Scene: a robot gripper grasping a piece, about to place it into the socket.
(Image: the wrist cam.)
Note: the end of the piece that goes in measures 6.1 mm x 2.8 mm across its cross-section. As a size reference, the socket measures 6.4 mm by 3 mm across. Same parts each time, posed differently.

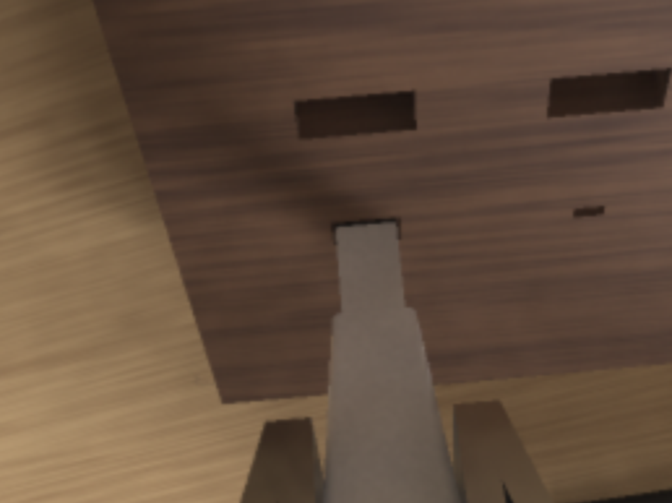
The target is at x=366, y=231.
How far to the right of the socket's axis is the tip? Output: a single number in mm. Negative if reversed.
0.0
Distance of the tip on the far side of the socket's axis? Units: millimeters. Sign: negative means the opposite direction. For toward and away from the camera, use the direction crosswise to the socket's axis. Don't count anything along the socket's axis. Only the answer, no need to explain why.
0.0
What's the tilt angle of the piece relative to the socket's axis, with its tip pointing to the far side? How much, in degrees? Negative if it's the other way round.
0
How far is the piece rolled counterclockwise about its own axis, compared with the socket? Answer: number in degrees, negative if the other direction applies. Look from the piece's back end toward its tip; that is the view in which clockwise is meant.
0
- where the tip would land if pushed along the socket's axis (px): x=366, y=231

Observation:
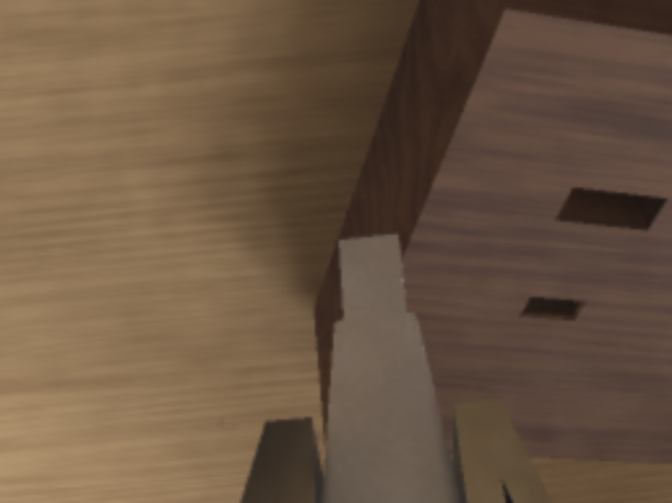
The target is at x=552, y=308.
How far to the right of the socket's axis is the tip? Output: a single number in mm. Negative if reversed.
-18.4
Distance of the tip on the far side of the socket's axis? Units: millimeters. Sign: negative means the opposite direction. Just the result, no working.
-18.7
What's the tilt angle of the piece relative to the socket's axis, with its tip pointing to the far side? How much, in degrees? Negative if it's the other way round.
1
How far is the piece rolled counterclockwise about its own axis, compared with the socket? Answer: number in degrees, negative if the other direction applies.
20
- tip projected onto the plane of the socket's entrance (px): x=368, y=233

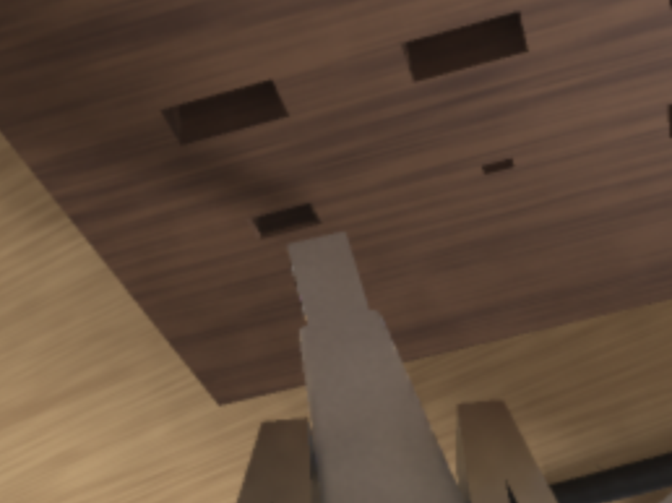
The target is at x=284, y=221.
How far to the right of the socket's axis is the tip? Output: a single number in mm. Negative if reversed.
3.1
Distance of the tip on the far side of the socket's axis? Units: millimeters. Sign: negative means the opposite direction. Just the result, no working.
-0.5
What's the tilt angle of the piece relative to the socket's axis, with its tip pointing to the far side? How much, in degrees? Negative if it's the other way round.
2
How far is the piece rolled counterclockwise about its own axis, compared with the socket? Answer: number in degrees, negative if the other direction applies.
-12
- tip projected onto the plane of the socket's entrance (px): x=314, y=215

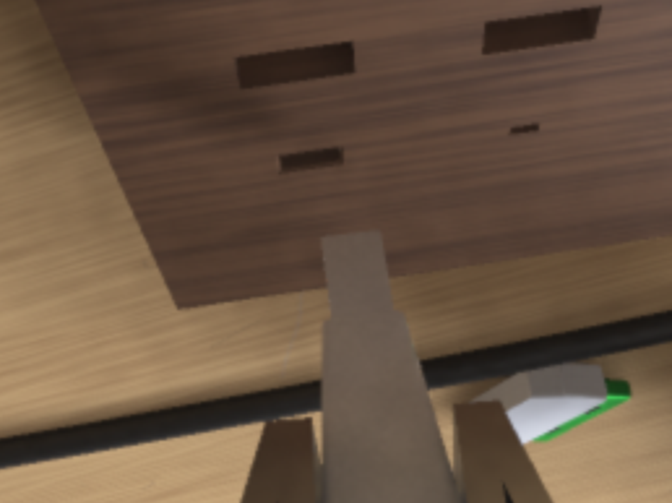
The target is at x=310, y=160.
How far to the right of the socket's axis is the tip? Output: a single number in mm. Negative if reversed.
2.9
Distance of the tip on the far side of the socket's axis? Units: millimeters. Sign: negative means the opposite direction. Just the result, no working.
0.9
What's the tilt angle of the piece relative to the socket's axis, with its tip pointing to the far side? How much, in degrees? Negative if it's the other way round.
13
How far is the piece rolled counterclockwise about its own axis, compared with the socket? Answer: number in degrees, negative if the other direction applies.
-1
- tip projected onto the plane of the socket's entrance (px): x=338, y=160

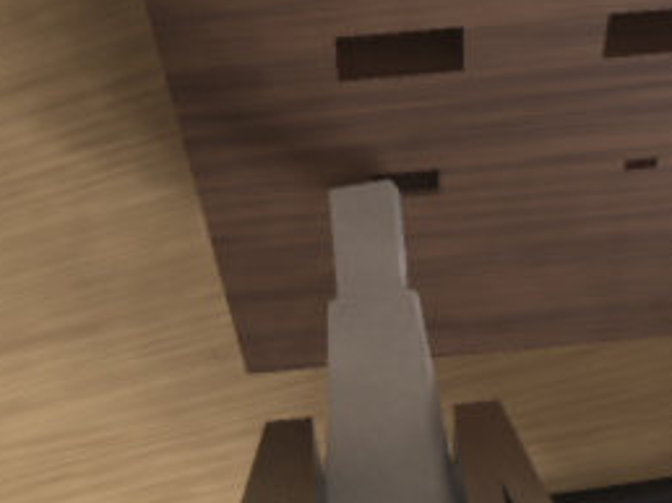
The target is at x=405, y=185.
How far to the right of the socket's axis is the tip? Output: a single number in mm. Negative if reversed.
-4.0
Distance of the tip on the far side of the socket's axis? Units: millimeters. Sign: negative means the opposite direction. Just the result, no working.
-1.2
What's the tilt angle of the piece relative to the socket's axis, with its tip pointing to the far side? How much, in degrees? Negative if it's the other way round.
-21
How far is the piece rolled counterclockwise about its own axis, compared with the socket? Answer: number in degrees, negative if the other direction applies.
14
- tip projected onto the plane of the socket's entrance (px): x=363, y=181

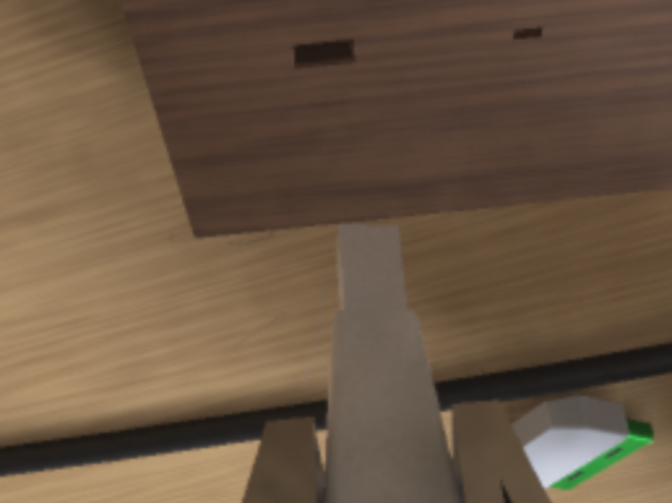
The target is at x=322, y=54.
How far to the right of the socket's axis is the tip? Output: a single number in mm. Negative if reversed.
2.6
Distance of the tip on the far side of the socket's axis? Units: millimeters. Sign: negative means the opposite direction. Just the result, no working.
1.1
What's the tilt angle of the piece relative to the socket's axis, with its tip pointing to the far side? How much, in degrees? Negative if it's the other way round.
3
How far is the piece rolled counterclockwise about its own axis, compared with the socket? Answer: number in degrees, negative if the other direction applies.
-11
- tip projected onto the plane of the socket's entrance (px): x=346, y=58

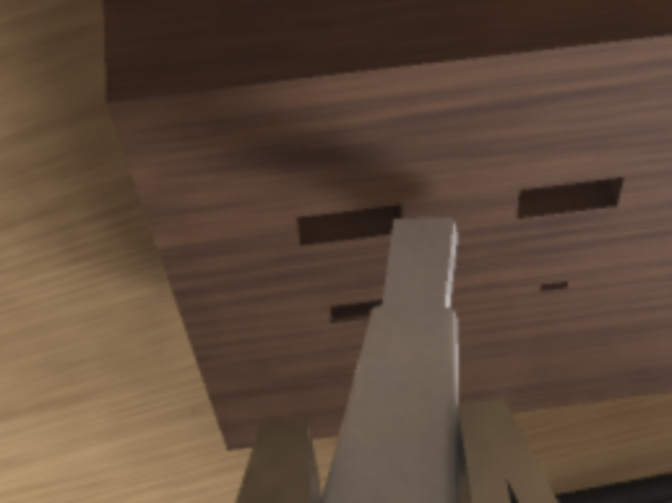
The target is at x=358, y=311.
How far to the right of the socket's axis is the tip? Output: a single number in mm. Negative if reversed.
8.6
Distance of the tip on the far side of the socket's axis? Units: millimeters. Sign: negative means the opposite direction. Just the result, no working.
-17.9
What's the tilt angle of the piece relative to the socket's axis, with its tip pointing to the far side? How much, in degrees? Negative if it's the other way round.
1
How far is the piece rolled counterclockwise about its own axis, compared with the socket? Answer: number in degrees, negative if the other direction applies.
8
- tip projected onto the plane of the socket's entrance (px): x=423, y=209
